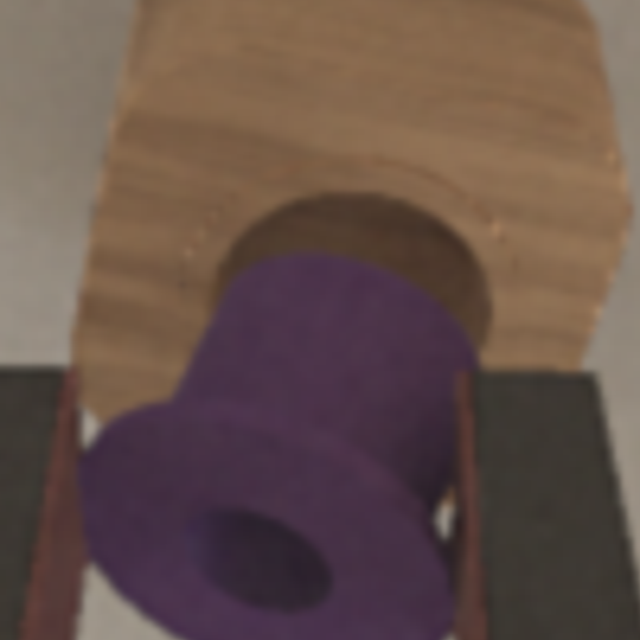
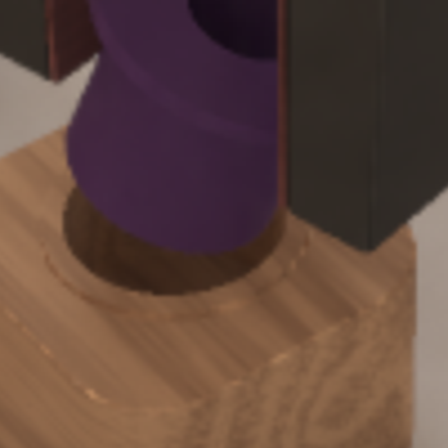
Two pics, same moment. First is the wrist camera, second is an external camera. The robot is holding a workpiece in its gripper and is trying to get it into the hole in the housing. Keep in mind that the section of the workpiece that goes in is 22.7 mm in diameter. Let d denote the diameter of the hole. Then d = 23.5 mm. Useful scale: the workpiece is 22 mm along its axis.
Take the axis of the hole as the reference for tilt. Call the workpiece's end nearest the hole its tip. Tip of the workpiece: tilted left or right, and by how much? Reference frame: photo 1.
Right by 19°

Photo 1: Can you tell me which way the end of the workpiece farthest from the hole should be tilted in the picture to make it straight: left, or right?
Right

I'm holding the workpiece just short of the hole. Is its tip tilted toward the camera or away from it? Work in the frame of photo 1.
Toward the camera.

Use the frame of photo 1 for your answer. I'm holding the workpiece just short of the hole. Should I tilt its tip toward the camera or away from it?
Away from the camera.

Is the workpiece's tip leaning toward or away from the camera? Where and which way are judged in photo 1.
It's leaning toward the camera.
